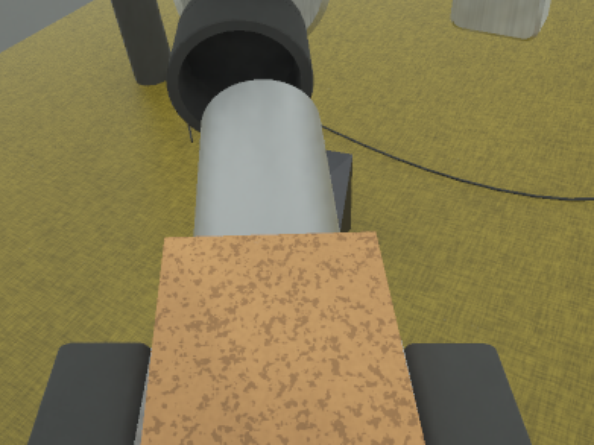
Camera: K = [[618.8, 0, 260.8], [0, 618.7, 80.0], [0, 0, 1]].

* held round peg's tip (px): (260,127)
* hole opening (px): (240,85)
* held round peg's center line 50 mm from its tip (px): (270,318)
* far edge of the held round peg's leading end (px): (259,170)
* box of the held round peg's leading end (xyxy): [201, 79, 320, 170]
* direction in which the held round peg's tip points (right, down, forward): [-0.03, -0.59, 0.81]
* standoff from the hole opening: 11.2 mm
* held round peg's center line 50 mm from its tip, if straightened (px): (263,304)
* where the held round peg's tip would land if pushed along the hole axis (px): (260,101)
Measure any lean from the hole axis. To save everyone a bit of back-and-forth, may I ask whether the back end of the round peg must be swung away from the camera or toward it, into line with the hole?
Toward
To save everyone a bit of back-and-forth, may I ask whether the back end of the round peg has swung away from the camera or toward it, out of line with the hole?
Away
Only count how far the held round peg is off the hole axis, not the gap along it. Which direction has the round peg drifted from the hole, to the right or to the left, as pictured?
It has drifted to the right.
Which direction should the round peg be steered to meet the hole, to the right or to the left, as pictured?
It should be steered to the left.
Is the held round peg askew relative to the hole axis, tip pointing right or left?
left
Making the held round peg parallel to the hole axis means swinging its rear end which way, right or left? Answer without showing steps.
left
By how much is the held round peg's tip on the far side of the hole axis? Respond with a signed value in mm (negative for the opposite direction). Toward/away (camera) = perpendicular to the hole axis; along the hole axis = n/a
4.6
